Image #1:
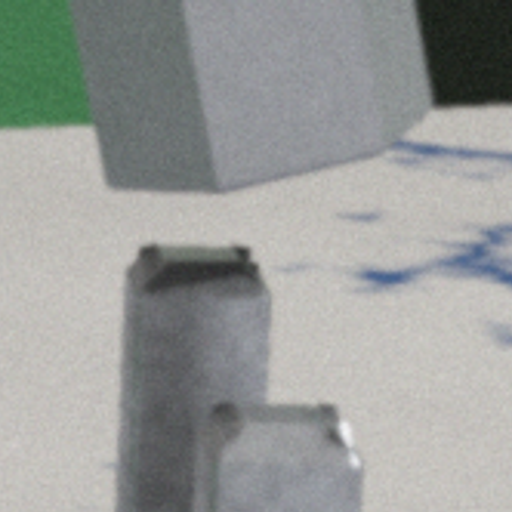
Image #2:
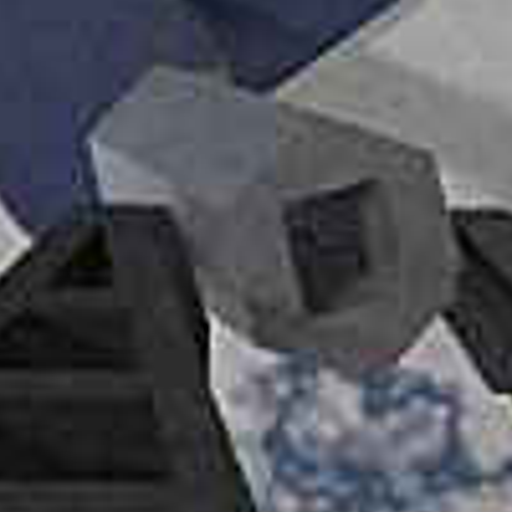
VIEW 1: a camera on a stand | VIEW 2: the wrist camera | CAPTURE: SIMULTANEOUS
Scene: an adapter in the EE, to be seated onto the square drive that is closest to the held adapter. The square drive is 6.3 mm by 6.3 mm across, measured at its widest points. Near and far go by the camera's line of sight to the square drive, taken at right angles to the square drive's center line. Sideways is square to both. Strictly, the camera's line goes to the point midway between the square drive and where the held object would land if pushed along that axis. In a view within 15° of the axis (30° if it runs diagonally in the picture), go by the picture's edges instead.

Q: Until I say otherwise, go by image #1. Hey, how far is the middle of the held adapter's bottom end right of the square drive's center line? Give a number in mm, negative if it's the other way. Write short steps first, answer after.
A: Leading end at (270, 153), square drive at (199, 253)
Gap along the axis ≈ 4.8 mm
Pushed straight on, it lands at (265, 254)
Its miss has a component of 66.6 px right
Scale that way ≈ 21.57 px/mm
Offset = 66.6 / 21.57 = 3.1 mm
=> 3.1
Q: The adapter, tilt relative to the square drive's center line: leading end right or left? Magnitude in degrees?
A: Right, 13°
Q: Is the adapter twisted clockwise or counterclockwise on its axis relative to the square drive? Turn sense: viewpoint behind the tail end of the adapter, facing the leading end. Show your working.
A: Across its leading end, its midline runs from (133, 171) to (411, 134)
Matched to the square drive, that would run from (126, 184) to (415, 121)
So it's rolled about 24° clockwise
=> Clockwise
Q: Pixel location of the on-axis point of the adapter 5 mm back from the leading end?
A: (250, 49)
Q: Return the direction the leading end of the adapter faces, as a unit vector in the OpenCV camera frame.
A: [0.22, 0.94, 0.25]
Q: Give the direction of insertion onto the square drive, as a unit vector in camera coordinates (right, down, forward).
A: [-0.01, 0.96, 0.27]
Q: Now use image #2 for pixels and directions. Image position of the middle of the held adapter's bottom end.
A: (181, 163)
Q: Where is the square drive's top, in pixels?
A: (208, 125)
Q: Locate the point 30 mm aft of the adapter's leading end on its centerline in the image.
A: (321, 235)
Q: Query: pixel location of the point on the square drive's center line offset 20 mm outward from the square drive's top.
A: (240, 201)
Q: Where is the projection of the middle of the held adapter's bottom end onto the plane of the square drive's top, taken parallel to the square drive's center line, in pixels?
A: (175, 146)
